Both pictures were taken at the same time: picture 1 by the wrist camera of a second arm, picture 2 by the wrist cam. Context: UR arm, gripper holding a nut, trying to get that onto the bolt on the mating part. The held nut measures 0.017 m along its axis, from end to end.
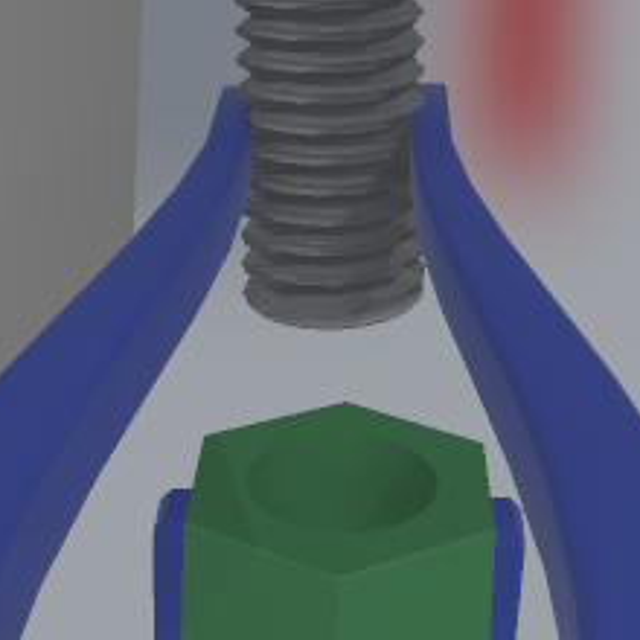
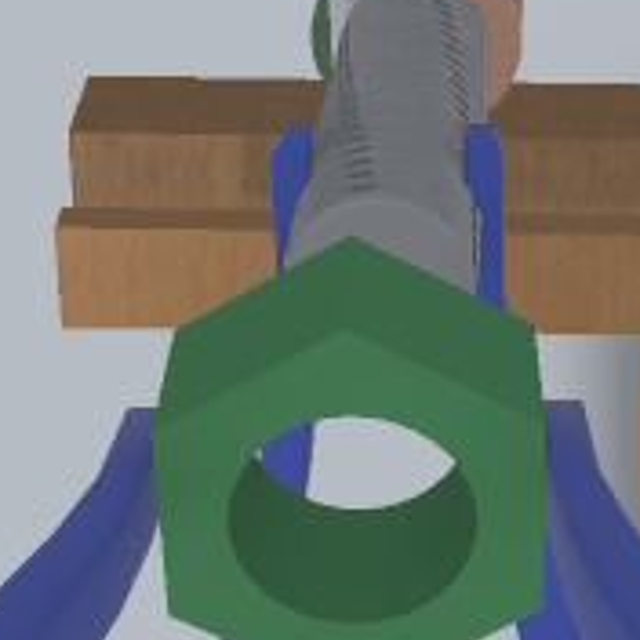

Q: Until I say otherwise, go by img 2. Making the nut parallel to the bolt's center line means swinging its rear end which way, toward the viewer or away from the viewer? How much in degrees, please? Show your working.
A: If it were straight, the nut would be seen about 33° from end-on
It's seen about 32° from end-on
Its rear end leans 33 - 32 = 1° toward the viewer, so its leading end points away from the viewer
Answer: away, 1 deg

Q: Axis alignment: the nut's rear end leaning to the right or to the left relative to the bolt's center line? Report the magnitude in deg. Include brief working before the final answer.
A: Leading end at [357, 414]
10 mm back along its center line: [354, 476]
If it were straight, that would be at [348, 476]
The difference has a component of 6.4 px to the right
At about 11.56 px/mm, that's 6.4 / 11.56 = 0.6 mm
Its rear end leans asin(0.6 / 10) = 3° that way, so its leading end points to the left
Answer: right, 3 deg

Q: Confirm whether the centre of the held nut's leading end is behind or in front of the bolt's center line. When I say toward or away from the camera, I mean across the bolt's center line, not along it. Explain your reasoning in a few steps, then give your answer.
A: Img 2: leading end at [357, 414], bolt at [379, 286]
Img 1: leading end at [342, 479], bolt at [335, 295]
Let g be the gap along the axis, d the offset away from img 2's camera, and s the offset to the right in img 2
s ≈ -0.2 mm
In img 2 it looks 11.9 mm out along the axis: 0.48 g + 0.88 d = 11.9
In img 1 it looks 19.6 mm out along the axis: 0.92 g + 0.38 d + 0.05 s = 19.6
Solving: g = 20.3 mm, d = 2.4 mm
Answer: behind

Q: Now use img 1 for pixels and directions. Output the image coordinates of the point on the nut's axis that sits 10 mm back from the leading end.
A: [339, 564]

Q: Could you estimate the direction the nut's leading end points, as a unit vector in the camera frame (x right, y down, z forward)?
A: [0.05, -0.98, -0.17]

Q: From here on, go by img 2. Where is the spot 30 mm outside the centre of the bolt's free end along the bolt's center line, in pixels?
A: [353, 453]

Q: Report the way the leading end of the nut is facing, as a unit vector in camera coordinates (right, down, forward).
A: [-0.01, -0.45, 0.89]

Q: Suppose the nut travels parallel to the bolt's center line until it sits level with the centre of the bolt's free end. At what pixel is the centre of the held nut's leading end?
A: [374, 306]

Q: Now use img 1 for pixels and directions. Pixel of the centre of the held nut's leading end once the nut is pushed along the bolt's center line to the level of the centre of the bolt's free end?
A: [339, 303]
